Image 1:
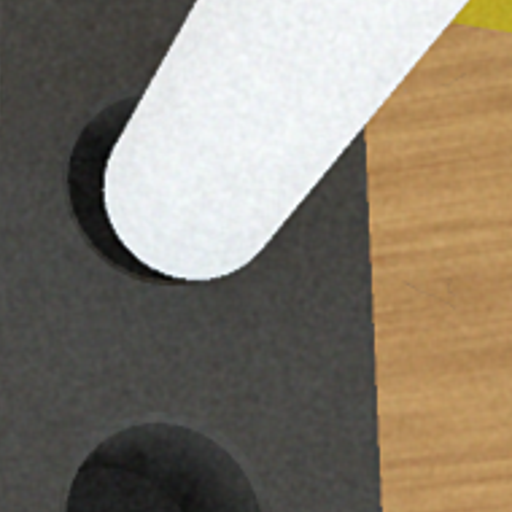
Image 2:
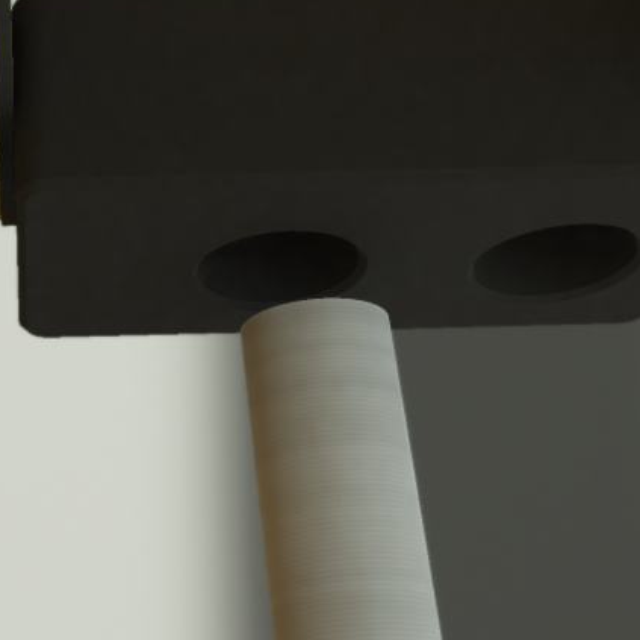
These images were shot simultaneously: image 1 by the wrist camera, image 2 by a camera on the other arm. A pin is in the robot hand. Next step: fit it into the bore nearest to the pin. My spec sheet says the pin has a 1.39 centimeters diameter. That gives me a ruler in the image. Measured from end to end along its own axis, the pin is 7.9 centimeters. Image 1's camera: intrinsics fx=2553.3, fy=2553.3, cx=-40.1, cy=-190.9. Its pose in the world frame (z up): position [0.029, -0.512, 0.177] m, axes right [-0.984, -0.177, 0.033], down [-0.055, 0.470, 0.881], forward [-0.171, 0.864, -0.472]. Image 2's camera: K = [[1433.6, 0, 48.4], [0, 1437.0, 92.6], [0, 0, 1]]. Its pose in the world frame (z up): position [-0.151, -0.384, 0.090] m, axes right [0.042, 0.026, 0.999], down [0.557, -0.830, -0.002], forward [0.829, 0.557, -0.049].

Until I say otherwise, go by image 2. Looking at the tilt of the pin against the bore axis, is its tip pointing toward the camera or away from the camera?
Toward
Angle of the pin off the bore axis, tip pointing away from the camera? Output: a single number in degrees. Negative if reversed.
-3.7
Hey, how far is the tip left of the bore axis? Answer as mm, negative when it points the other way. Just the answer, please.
-2.6
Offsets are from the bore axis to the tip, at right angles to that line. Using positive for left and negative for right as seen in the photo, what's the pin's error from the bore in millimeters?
-2.6 mm
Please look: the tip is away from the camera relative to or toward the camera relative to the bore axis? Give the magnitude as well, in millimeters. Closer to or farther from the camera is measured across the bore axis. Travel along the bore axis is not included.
Toward, 0.1 mm
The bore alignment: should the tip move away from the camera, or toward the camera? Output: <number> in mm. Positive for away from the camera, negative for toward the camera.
+0.1
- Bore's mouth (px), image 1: [163, 183]
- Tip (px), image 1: [191, 192]
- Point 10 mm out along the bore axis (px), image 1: [195, 146]
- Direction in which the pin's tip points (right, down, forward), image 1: [-0.11, 0.42, 0.90]
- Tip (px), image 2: [314, 326]
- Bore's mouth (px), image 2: [278, 273]
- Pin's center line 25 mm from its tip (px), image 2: [351, 602]
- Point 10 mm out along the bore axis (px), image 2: [291, 369]
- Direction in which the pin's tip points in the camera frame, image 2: [-0.04, -0.86, 0.50]
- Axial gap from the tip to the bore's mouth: 6.0 mm
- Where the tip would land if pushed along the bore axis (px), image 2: [305, 269]
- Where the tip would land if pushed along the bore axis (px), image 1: [171, 213]
